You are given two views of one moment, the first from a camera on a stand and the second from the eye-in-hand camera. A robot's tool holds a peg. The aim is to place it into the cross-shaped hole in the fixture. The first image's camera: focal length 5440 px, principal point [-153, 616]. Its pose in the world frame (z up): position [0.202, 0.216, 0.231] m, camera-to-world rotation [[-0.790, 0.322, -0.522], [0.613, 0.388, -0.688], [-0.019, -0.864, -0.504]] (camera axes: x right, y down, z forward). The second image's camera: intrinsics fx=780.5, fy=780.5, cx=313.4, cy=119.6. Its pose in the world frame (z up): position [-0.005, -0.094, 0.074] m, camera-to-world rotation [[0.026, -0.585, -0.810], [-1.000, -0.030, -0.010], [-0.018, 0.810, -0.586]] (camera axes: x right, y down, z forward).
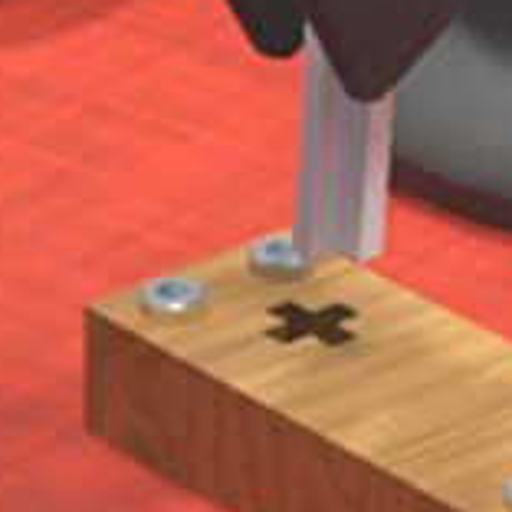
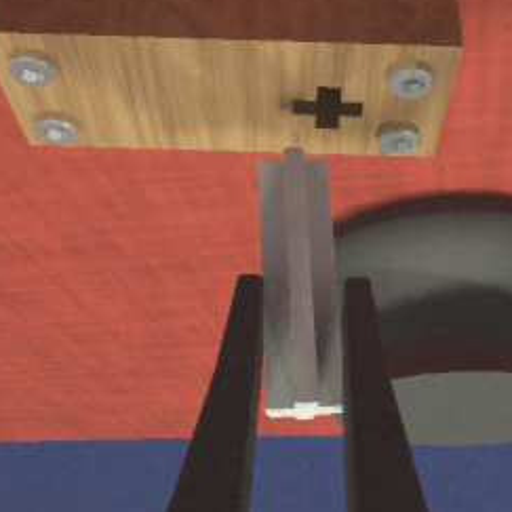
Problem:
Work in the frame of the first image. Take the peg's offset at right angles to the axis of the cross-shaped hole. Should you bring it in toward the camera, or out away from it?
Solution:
Out away from it
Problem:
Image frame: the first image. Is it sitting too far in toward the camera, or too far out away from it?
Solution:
Too far in toward the camera
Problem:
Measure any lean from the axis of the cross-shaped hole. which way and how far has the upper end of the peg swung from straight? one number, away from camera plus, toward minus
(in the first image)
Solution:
+8°
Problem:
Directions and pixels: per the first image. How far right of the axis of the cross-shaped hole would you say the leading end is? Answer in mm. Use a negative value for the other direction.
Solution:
2
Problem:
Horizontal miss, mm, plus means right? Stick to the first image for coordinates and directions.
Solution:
2 mm
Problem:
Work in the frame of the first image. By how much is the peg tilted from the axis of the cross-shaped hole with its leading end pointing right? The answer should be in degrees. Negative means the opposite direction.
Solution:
-2
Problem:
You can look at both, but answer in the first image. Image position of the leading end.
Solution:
[336, 250]
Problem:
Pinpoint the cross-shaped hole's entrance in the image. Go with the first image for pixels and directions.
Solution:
[311, 323]
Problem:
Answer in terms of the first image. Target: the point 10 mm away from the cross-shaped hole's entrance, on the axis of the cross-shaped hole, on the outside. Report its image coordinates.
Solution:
[314, 219]
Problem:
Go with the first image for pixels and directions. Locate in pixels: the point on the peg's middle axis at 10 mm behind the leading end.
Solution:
[344, 137]
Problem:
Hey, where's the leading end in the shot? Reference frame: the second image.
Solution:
[292, 161]
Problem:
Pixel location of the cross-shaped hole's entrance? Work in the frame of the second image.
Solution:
[328, 108]
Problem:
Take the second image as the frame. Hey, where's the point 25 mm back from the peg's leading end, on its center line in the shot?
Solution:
[303, 370]
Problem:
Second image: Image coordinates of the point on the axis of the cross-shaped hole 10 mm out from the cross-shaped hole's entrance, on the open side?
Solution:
[327, 173]
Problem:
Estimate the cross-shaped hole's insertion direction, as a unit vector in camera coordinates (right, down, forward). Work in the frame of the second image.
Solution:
[0.02, -0.81, 0.59]
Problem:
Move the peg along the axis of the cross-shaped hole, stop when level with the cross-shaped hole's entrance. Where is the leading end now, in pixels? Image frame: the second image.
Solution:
[295, 101]
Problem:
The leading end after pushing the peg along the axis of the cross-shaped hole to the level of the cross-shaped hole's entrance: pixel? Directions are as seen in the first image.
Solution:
[334, 345]
